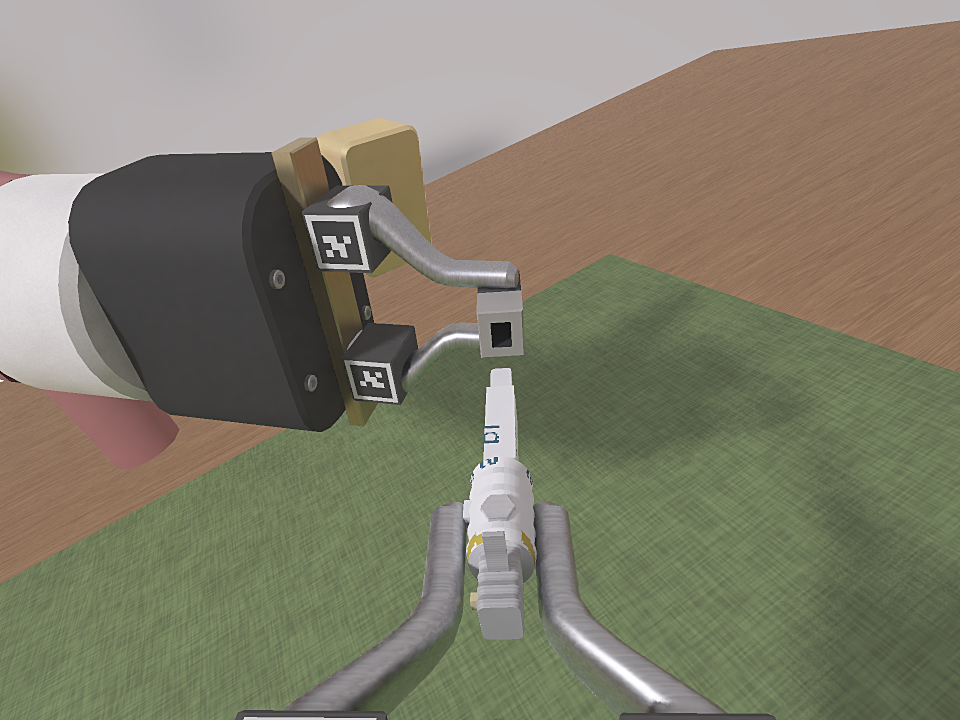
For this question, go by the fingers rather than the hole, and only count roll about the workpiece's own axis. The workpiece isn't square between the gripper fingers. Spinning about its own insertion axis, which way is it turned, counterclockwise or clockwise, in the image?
counterclockwise

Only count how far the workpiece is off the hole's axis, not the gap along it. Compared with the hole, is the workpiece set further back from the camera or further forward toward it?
Further forward

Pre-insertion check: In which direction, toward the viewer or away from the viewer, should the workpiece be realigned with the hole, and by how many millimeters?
Away from the viewer, 1.4 mm

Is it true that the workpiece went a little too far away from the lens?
No
